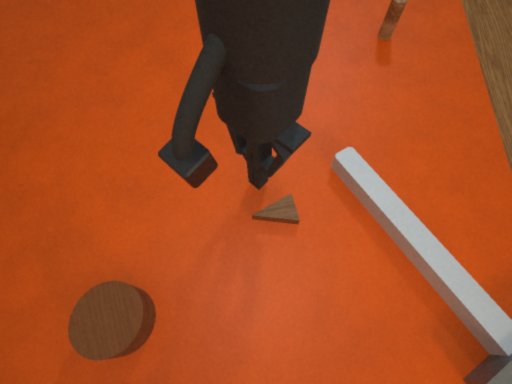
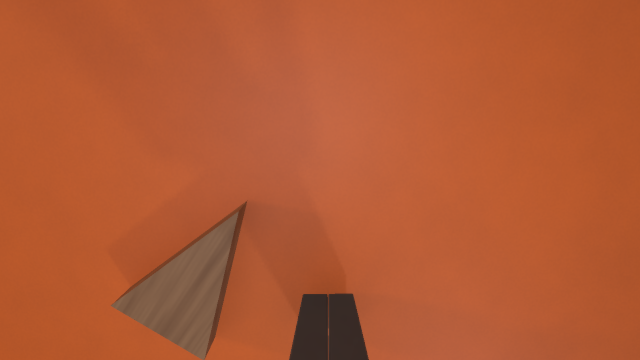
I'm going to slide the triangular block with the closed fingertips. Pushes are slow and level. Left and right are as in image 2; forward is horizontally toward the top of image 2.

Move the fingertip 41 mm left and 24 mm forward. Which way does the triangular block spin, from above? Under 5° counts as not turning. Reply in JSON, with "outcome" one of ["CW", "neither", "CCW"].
{"outcome": "CCW"}
